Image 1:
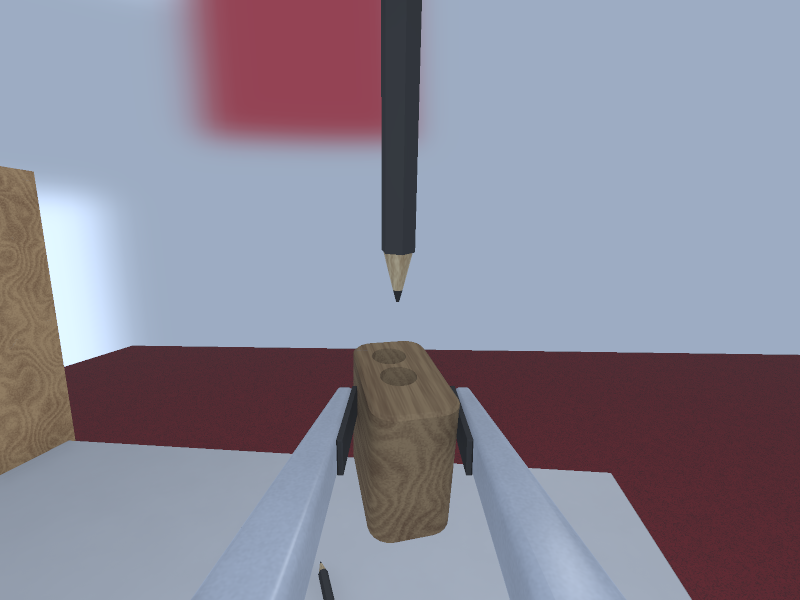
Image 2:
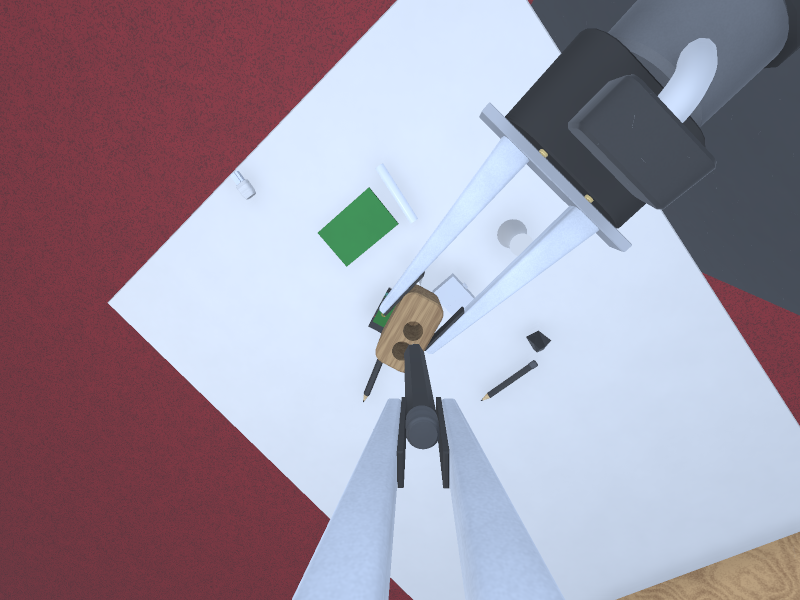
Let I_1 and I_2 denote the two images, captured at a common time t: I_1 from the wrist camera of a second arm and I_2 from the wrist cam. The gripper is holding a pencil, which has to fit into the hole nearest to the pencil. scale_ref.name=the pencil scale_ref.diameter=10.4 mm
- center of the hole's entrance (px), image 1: (398, 376)
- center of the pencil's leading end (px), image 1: (397, 301)
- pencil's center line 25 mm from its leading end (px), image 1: (398, 221)
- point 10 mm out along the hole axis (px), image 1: (399, 348)
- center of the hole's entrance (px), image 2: (413, 331)
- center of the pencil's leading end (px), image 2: (413, 344)
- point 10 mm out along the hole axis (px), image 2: (412, 334)
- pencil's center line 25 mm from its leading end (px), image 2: (414, 357)
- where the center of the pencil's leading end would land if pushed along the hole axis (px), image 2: (413, 333)
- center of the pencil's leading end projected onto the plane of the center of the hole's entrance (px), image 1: (394, 374)
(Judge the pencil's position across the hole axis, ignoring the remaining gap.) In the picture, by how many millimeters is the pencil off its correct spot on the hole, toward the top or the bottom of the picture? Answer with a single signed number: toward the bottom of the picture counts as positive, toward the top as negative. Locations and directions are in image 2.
+1.5 mm
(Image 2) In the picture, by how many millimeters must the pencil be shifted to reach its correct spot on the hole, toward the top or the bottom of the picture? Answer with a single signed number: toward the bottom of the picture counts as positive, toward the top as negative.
-1.5 mm
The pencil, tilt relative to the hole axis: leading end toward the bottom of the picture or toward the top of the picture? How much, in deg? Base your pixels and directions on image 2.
0°
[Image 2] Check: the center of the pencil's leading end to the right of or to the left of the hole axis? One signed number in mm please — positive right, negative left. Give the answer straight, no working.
0.3
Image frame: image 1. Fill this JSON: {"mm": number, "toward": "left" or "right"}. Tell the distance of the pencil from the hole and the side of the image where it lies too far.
{"mm": 1.2, "toward": "left"}
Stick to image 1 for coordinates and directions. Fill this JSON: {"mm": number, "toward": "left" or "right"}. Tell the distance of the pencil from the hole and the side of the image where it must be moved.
{"mm": 1.2, "toward": "right"}
